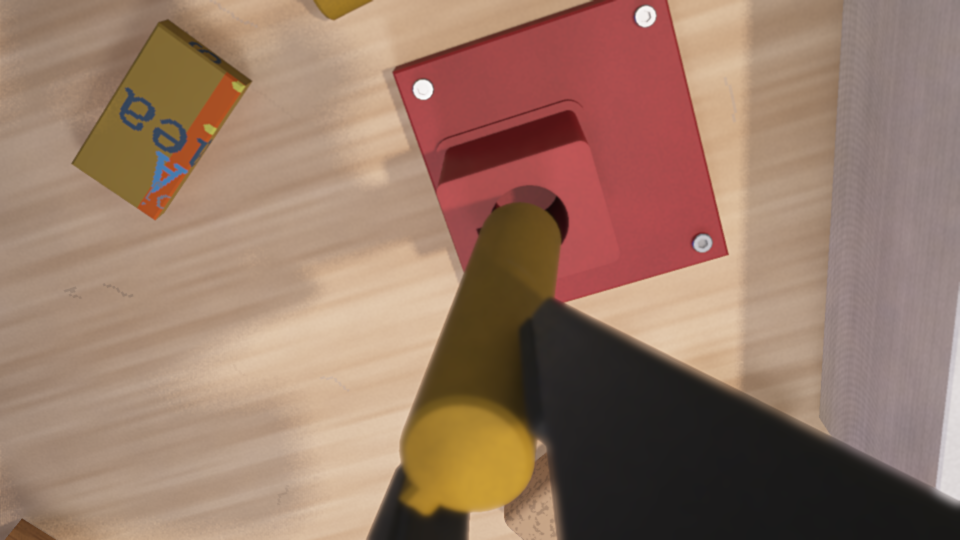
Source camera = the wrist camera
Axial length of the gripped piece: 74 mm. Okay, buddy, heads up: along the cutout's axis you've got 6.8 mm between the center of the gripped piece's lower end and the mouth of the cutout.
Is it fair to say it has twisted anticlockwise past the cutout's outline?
Yes

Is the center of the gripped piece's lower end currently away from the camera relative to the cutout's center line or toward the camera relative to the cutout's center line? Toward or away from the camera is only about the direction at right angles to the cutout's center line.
Away

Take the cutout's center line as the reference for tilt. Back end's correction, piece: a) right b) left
a

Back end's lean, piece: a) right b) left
b

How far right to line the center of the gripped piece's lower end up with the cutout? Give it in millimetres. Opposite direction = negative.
2.0
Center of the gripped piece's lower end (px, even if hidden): (520, 239)
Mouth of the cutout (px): (529, 223)
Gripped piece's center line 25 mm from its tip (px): (507, 290)
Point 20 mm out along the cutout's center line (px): (533, 259)
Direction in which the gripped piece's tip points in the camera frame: [0.13, -0.36, 0.92]
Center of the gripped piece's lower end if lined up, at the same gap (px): (530, 234)
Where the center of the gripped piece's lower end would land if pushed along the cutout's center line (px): (519, 228)
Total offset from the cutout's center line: 2.1 mm
